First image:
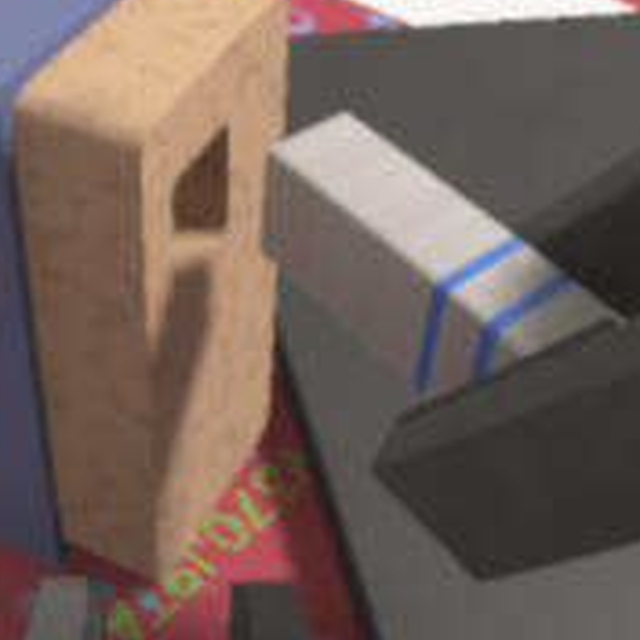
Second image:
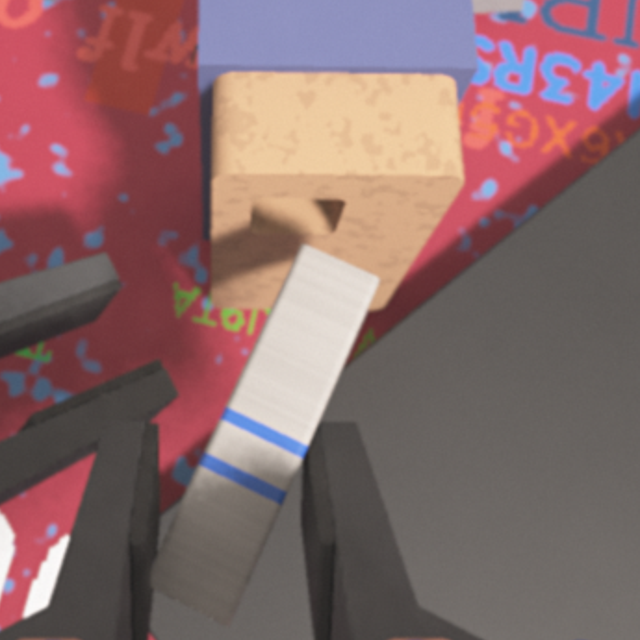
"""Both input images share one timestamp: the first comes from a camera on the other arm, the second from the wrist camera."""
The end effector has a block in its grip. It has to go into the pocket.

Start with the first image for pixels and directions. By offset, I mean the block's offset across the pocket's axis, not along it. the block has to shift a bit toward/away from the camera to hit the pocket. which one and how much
toward, 1 mm
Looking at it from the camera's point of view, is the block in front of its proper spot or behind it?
behind
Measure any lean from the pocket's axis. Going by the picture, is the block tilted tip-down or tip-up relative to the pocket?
tip-up
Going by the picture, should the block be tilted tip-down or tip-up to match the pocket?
tip-down
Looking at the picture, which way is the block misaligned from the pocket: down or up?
Up
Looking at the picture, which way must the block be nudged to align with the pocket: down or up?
Down
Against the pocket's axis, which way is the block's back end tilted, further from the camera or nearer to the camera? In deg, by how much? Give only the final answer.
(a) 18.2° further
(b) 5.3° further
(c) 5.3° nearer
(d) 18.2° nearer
d
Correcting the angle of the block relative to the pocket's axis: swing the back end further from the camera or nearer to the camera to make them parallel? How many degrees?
18.2° further
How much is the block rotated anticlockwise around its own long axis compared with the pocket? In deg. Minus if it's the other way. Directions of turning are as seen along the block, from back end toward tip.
0.5
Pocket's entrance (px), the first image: (201, 211)
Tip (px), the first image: (303, 183)
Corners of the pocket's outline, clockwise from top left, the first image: (230, 117), (228, 234), (173, 303), (171, 184)
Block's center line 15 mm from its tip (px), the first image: (404, 263)
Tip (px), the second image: (335, 273)
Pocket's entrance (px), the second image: (295, 217)
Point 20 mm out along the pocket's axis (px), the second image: (298, 356)
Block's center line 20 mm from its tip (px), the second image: (274, 408)
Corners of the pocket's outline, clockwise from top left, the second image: (252, 197), (347, 198), (334, 234), (248, 233)
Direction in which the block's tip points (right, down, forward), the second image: [0.42, -0.85, 0.30]
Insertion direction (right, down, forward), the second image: [0.00, -0.93, 0.36]
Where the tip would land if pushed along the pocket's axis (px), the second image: (333, 209)
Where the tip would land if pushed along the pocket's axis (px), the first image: (223, 158)
